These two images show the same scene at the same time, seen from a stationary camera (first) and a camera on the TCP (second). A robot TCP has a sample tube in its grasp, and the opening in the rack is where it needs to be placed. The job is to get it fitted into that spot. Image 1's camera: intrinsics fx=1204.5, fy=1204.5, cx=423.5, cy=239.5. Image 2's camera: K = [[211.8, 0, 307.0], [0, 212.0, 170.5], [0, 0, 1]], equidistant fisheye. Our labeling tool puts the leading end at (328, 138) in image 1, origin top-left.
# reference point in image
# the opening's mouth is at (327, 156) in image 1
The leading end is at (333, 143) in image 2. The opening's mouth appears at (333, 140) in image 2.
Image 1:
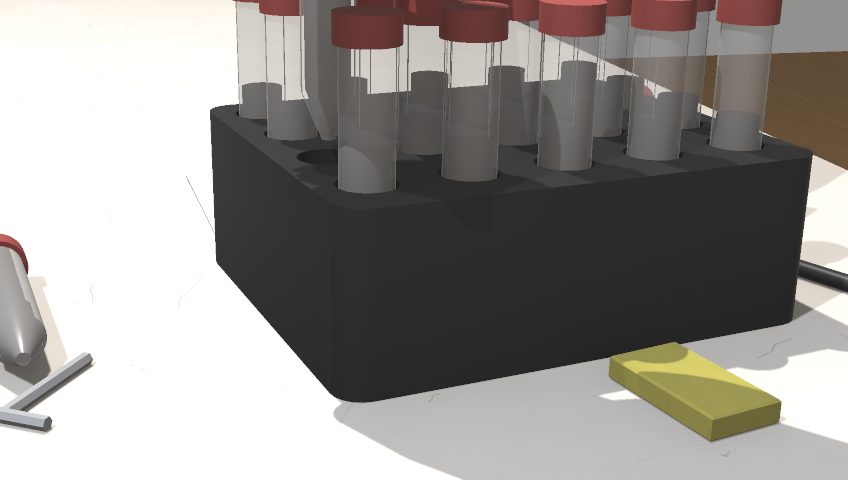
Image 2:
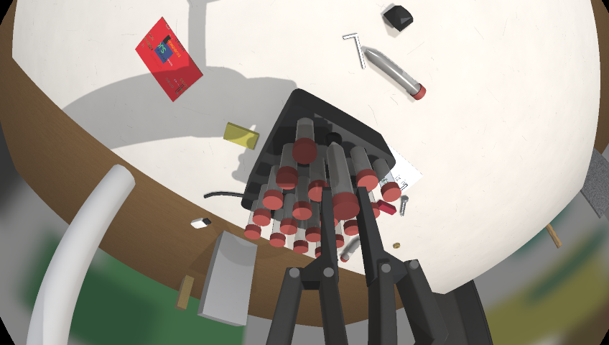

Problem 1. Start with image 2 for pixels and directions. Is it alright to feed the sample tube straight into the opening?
Yes. It's lined up and straight, so push it straight in.
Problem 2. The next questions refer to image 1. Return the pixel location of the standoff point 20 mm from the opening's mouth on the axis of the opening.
(326, 81)
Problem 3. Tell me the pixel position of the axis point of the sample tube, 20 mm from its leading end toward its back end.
(327, 63)
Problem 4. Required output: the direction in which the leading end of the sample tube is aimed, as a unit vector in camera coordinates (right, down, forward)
[-0.02, 0.95, 0.31]
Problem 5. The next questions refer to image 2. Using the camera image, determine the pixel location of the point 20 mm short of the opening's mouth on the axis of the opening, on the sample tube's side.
(335, 152)
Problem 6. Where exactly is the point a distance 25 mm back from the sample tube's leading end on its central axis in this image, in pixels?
(336, 160)
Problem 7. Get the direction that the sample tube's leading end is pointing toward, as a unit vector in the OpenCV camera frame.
[0.00, -0.63, 0.78]
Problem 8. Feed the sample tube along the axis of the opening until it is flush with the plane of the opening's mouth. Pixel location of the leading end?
(332, 140)
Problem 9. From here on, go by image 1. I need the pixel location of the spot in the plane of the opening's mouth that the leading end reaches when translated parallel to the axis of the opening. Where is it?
(328, 156)
